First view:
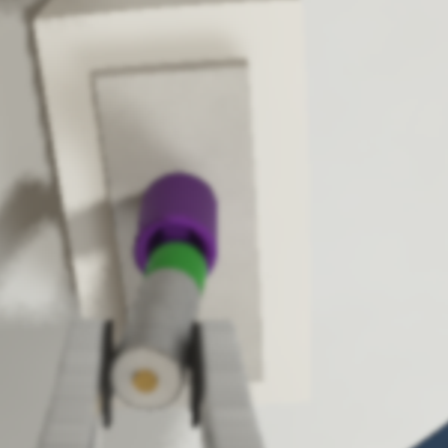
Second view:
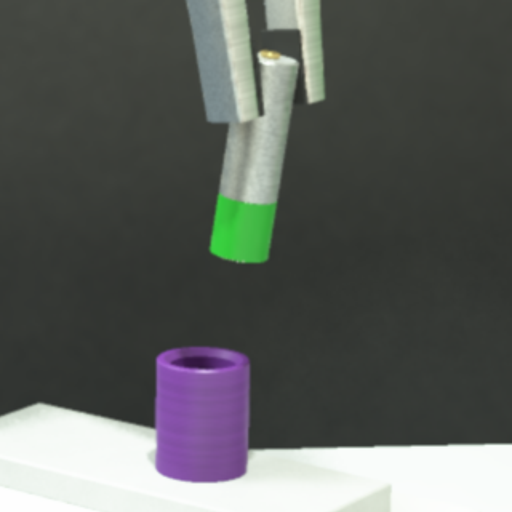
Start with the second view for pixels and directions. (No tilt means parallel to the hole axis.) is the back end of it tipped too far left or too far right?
right
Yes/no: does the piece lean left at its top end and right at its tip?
no
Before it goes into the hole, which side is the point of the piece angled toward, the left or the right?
It's angled toward the left.
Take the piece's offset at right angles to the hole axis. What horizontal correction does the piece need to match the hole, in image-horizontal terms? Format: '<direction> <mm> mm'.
left 8.4 mm
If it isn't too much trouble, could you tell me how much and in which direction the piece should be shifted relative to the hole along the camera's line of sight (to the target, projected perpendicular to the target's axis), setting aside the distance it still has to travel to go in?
9.5 mm away from the camera
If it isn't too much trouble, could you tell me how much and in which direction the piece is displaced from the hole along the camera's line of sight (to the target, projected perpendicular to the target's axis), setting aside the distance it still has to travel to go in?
9.5 mm toward the camera
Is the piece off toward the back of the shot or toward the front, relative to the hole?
Toward the front
